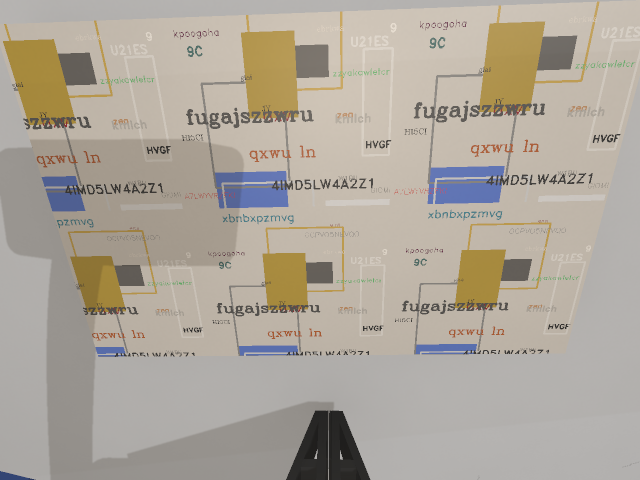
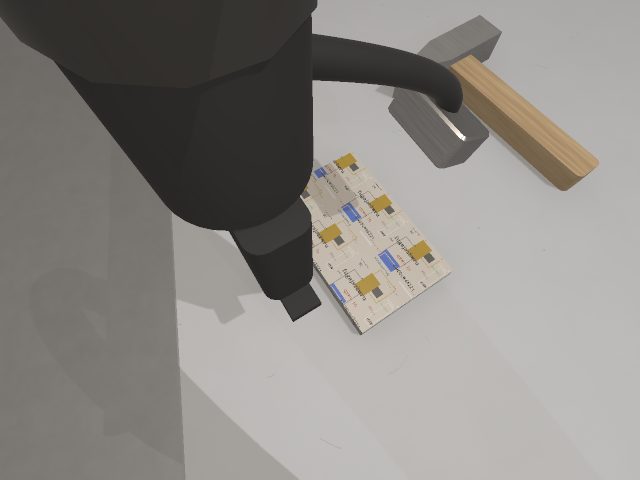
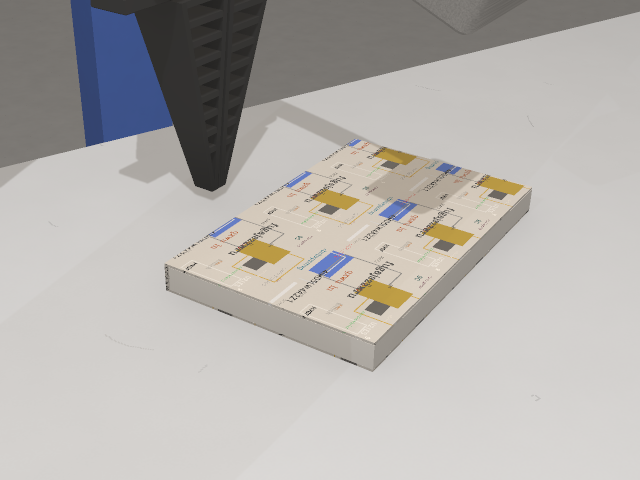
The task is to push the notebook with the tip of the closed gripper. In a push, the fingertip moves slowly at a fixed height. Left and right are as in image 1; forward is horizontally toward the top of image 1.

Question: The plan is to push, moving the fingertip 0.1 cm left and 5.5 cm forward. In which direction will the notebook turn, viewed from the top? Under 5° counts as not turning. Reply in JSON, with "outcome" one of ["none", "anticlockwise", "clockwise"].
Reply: {"outcome": "none"}

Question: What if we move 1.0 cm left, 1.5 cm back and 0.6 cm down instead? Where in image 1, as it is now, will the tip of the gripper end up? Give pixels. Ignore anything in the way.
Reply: (301, 436)

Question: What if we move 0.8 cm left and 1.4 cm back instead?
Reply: (306, 450)
